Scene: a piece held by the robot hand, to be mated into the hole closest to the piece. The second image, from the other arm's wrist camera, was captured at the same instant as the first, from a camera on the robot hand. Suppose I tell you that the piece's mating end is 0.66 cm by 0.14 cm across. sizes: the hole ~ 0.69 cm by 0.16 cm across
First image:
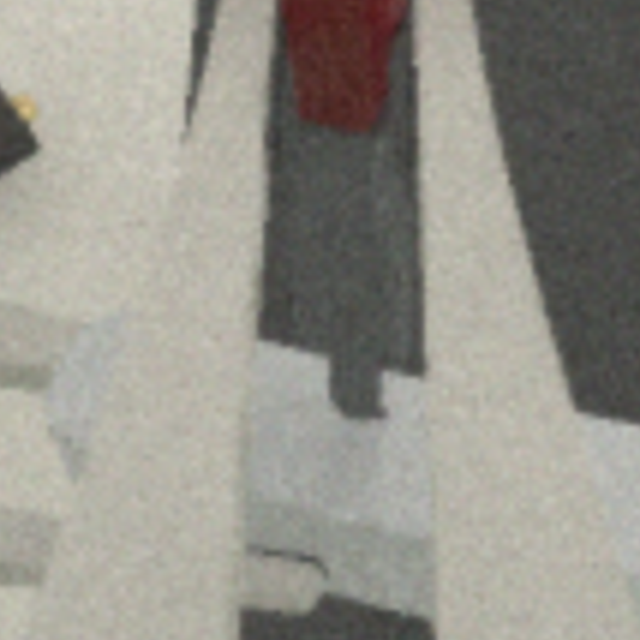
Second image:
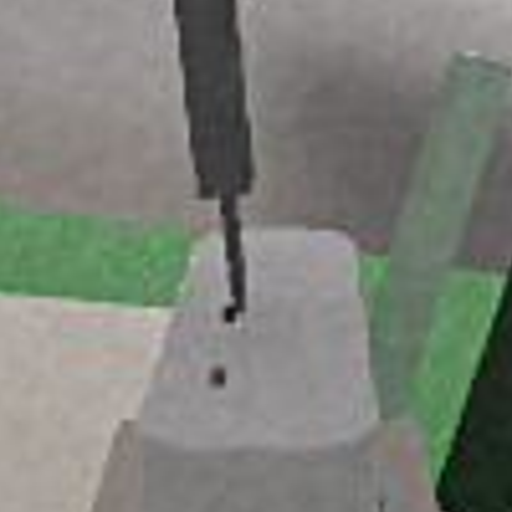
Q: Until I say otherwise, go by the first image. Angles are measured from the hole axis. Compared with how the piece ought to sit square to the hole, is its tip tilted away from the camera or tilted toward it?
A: Toward it

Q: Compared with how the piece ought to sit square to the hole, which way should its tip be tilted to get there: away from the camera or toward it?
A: Away from the camera

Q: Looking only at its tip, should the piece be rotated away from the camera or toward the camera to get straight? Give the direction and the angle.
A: Away from the camera, 5°

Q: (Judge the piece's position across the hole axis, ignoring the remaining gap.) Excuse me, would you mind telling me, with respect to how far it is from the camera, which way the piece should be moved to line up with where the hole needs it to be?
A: Farther from the camera

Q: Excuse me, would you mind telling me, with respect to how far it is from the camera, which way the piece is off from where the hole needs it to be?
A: Too near the camera

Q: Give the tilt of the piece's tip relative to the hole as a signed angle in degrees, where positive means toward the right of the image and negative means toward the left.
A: -2°

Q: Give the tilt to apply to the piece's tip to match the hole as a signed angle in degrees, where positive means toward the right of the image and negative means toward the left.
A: +2°

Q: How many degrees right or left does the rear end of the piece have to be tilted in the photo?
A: 2° left.
